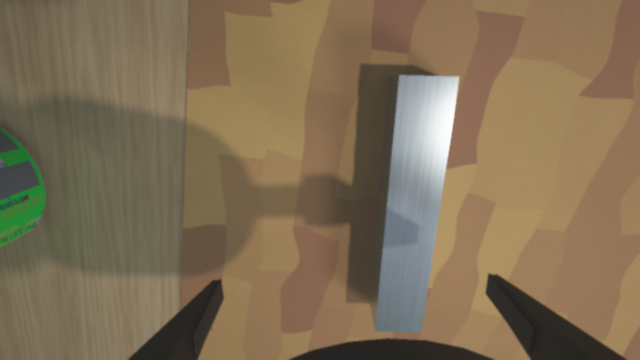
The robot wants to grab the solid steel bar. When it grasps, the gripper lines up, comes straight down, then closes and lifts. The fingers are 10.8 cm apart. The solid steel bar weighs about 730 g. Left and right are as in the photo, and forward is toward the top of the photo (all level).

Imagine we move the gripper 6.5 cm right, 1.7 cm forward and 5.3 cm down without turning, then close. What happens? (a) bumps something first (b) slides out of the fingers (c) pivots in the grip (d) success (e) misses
d

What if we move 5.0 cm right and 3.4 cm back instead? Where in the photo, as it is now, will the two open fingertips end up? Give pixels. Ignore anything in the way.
(342, 354) and (589, 350)
